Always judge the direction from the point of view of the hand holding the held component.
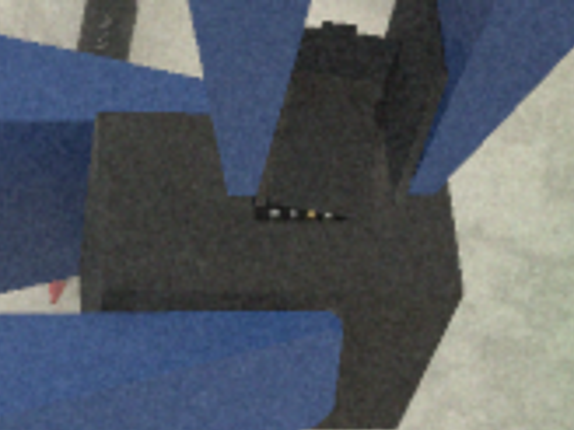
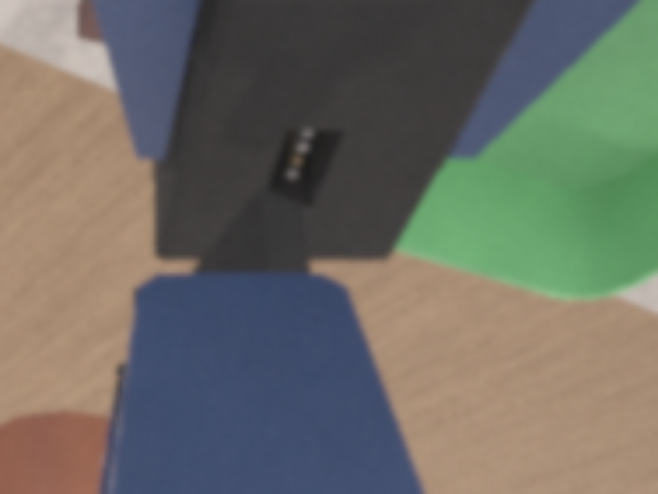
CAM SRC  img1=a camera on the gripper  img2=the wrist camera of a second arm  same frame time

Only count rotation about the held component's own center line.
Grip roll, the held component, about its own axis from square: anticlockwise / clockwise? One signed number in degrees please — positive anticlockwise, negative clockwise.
-25

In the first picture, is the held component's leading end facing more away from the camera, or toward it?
away
